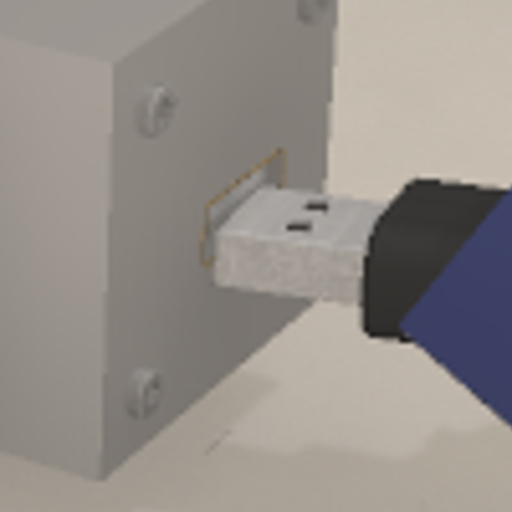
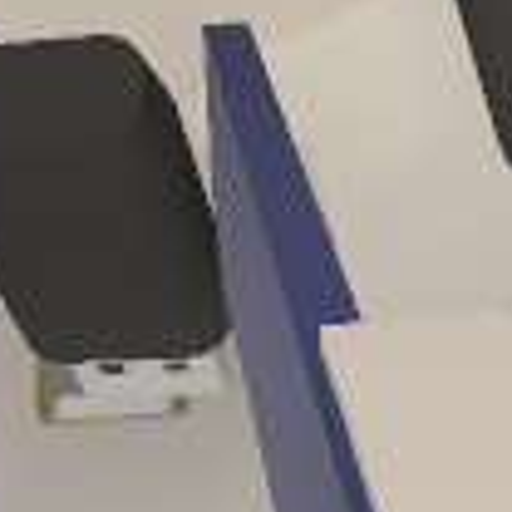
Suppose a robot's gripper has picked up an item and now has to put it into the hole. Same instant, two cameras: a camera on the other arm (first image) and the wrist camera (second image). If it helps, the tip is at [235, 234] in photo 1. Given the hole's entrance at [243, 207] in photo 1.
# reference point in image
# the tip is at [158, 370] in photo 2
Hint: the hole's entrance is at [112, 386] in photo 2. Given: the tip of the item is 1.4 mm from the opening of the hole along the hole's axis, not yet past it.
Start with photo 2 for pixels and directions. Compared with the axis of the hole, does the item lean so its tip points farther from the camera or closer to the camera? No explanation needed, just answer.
Farther
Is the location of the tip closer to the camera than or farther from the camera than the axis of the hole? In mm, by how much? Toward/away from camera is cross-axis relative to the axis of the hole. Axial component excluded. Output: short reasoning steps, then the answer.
Photo 2: tip at [158, 370], hole at [112, 386]
Photo 1: tip at [235, 234], hole at [243, 207]
Let g be the gap along the axis, d the offset away from photo 2's camera, and s the offset to the right in photo 2
s ≈ 3.9 mm
In photo 2 it looks 1.2 mm out along the axis: 0.42 g + 0.91 d - 0.03 s = 1.2
In photo 1 it looks 0.0 mm out along the axis: 0.91 g + 0.16 d - 0.38 s = 0.0
Solving: g = 1.5 mm, d = 0.8 mm
Answer: 0.8 mm farther
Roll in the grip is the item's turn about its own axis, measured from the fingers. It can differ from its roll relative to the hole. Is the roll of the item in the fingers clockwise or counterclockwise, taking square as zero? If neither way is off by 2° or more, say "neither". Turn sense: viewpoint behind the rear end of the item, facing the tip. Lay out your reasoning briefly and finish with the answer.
Across its tip, its midline runs from [88, 373] to [228, 367]
Square in the fingers, that would run from [88, 381] to [227, 358]
So it's rolled about 7° clockwise
Answer: Clockwise
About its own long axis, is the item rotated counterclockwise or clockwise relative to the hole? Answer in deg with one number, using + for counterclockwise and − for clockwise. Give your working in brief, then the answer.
Across its tip, its midline runs from [88, 373] to [228, 367]
Matched to the hole, that would run from [89, 382] to [227, 357]
So it's rolled about 7° clockwise
Answer: -7
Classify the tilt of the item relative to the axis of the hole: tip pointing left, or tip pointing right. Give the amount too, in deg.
12° right
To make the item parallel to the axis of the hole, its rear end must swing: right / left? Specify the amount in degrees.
12° right
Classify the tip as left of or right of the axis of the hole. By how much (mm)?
3.9 mm right
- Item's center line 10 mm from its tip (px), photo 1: [361, 252]
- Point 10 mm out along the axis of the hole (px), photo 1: [358, 237]
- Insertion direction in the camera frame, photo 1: [-0.82, -0.29, 0.49]
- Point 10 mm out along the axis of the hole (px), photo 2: [111, 326]
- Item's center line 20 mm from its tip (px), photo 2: [106, 254]
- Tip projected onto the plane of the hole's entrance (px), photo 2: [157, 378]
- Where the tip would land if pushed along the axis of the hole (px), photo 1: [219, 230]
